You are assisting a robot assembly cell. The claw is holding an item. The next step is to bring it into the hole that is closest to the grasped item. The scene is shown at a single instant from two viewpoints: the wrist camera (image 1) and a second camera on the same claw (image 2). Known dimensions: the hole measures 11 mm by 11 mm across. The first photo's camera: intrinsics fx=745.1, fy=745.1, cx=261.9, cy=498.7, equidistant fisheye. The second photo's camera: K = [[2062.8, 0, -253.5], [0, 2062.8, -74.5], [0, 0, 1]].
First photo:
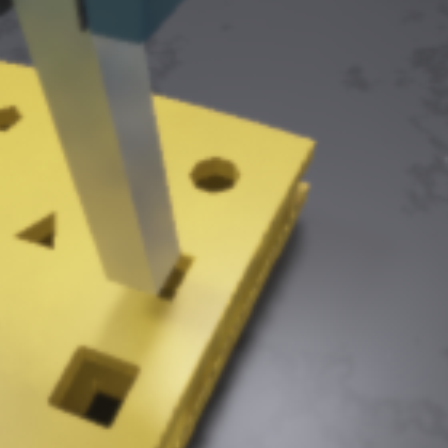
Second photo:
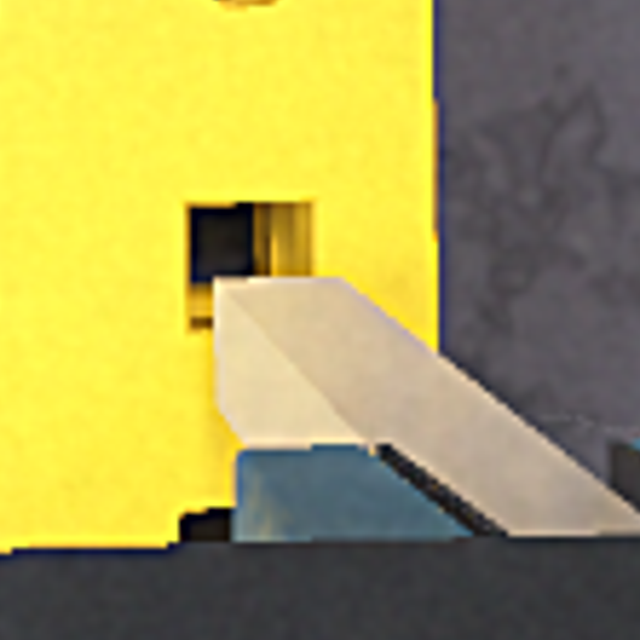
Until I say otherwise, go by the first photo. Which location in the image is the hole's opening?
[158, 270]

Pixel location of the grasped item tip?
[144, 266]

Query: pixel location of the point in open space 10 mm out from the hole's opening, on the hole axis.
[153, 240]

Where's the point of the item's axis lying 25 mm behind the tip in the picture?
[121, 178]

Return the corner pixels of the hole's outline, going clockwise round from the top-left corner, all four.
[145, 241], [194, 258], [171, 300], [121, 282]

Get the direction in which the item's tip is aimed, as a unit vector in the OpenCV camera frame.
[0.02, 0.30, 0.95]

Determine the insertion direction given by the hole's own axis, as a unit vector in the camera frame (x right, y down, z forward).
[-0.04, 0.29, 0.96]

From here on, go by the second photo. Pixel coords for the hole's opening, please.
[252, 266]

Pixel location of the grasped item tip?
[278, 341]

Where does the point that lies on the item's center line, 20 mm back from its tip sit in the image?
[333, 399]

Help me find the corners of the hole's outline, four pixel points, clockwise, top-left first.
[187, 204], [314, 202], [317, 328], [190, 331]

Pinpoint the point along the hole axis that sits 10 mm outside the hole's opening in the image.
[282, 287]

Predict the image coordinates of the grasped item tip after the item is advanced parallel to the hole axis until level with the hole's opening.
[255, 322]

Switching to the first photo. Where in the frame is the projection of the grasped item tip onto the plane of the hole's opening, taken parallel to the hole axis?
[147, 289]

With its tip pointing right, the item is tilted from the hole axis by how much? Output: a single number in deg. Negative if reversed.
3

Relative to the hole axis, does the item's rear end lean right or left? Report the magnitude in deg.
3 deg left

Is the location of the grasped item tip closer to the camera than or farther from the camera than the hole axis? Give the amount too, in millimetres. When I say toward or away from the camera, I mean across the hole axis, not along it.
4.1 mm closer

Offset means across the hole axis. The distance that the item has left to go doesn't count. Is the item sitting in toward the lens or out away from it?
in

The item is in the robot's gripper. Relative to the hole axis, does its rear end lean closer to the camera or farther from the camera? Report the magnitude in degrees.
1 deg farther
